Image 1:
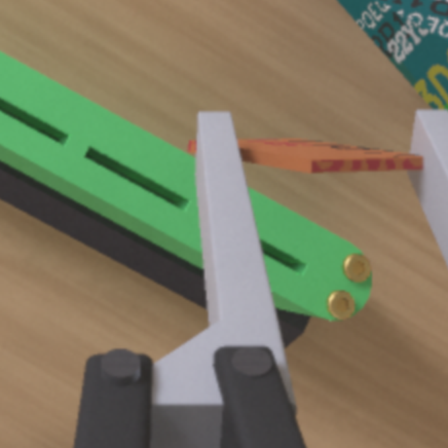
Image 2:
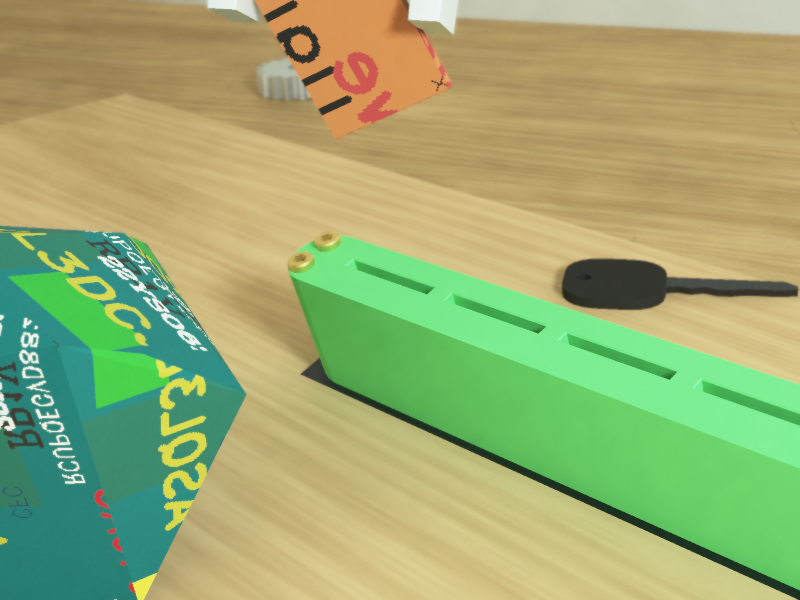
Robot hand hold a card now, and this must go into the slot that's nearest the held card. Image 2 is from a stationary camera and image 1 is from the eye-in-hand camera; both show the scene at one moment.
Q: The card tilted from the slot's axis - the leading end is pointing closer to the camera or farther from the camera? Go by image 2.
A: Closer

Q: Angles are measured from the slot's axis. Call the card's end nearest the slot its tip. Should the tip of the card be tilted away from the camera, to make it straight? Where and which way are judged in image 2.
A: Yes

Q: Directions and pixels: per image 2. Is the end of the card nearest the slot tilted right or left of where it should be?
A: right

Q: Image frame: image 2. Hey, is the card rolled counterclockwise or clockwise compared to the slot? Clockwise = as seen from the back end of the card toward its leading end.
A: Counterclockwise

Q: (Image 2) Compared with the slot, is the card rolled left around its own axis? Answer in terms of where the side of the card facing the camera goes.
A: No

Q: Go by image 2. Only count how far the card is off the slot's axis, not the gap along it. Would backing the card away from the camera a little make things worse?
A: No

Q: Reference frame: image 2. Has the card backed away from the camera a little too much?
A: No

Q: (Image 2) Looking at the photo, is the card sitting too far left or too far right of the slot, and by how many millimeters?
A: Too far left, 8.6 mm

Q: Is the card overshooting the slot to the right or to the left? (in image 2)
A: left
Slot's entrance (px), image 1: (137,178)
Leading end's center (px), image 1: (244,145)
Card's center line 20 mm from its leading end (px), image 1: (320,156)
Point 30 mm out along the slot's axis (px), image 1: (175,175)
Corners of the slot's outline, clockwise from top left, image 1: (90,146), (189,200), (184,211), (84,156)
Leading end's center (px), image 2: (392,112)
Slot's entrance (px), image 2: (493,312)
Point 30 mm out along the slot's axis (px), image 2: (461,185)
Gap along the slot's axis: 48.7 mm
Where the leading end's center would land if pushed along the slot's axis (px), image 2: (452,328)
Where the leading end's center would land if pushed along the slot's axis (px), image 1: (171,156)
